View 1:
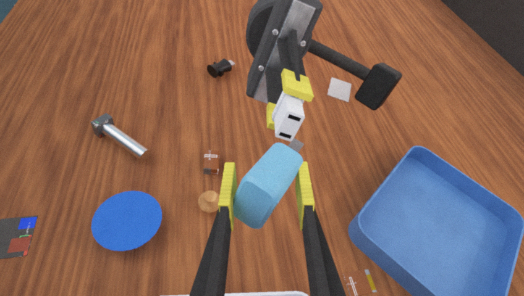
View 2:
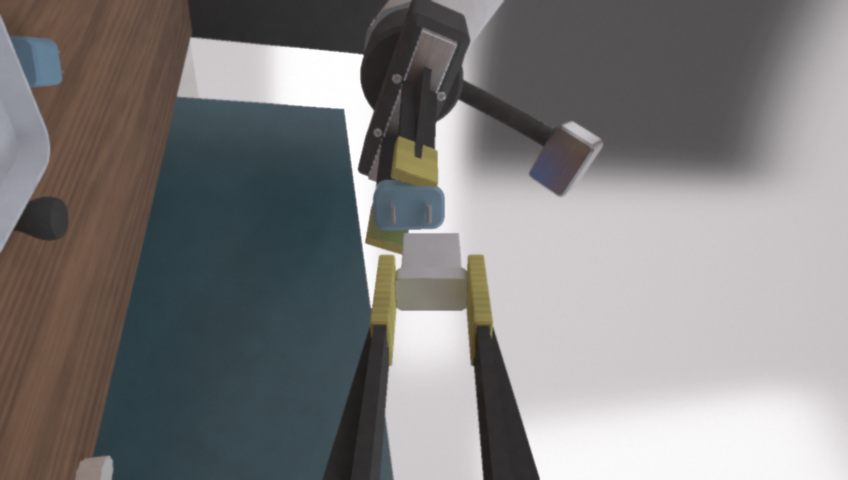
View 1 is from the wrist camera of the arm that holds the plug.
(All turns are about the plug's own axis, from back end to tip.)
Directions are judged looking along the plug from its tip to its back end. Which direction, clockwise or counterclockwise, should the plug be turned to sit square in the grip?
Clockwise

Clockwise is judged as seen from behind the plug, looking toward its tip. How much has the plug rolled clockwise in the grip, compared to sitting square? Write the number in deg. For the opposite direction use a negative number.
22

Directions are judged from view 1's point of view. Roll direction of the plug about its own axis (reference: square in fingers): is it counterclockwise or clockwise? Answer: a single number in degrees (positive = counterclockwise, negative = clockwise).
-22

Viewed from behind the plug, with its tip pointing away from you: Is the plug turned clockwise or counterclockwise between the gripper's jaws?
Clockwise

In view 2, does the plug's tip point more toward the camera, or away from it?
Toward
